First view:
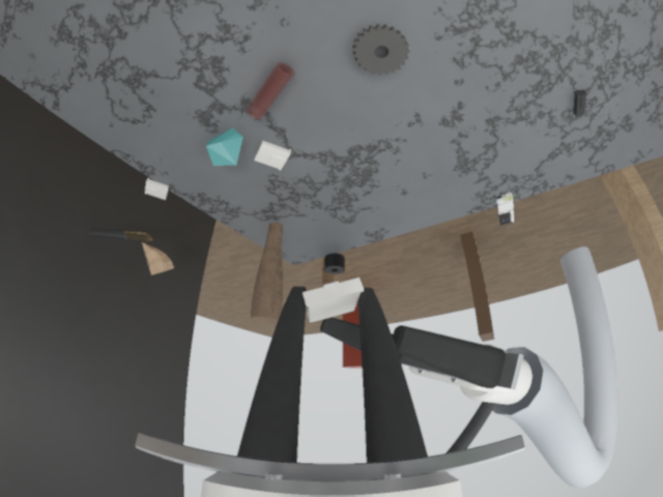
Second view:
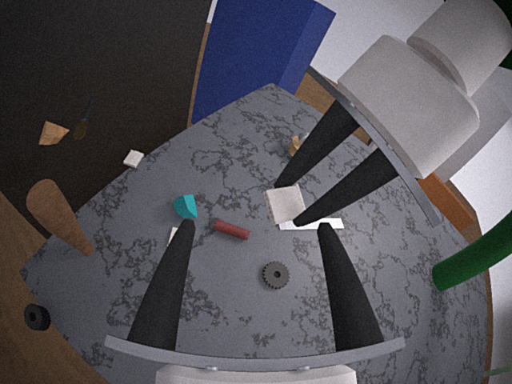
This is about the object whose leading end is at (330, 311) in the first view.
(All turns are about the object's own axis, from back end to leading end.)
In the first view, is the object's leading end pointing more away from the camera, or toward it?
Away
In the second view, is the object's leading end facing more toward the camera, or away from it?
Toward
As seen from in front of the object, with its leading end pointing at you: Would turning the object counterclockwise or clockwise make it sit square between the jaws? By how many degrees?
Counterclockwise, 18°
